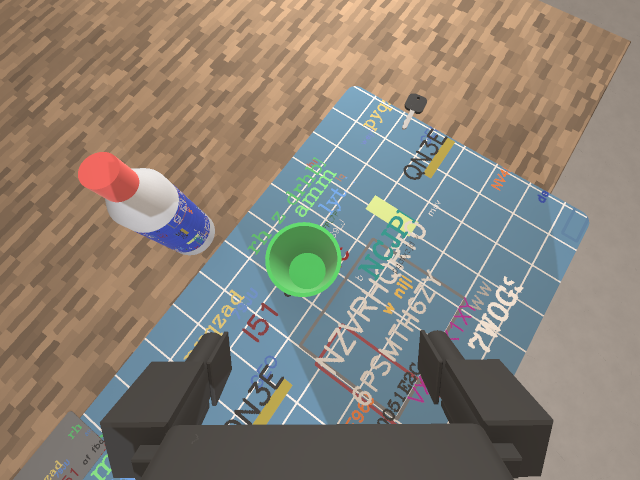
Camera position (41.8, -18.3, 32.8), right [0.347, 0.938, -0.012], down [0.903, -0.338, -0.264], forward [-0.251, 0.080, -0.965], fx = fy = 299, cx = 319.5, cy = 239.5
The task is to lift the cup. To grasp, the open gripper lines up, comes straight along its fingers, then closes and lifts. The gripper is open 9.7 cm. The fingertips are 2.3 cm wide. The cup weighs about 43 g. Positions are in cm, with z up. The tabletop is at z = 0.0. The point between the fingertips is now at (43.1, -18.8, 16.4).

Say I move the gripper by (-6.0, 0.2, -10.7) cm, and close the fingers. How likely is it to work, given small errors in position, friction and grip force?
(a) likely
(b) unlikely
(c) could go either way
a

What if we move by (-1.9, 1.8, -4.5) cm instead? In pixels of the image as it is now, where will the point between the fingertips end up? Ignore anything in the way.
(339, 305)

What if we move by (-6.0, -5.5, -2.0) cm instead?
(205, 282)
